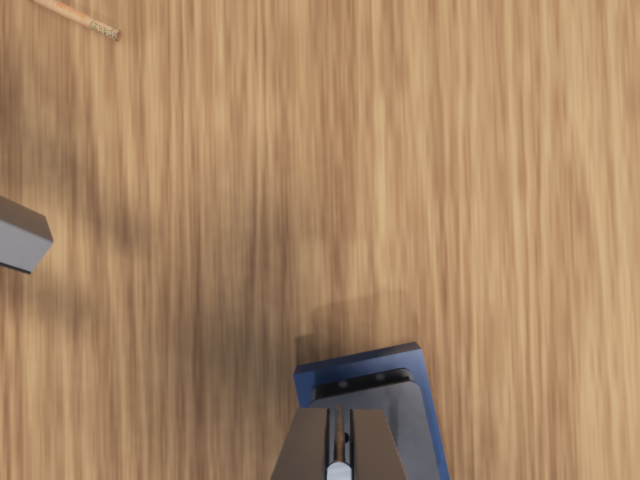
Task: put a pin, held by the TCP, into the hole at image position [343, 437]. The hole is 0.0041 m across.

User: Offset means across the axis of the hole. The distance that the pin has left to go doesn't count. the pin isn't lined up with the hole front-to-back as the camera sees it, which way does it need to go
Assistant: back, away from the camera
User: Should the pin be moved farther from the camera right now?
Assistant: Yes
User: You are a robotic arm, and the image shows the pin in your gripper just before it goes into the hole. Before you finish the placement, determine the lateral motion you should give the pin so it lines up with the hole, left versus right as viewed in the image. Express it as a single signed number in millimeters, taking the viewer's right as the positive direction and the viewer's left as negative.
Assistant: +1.6 mm
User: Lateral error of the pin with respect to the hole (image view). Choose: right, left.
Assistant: Left
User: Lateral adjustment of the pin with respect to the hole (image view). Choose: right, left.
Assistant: Right
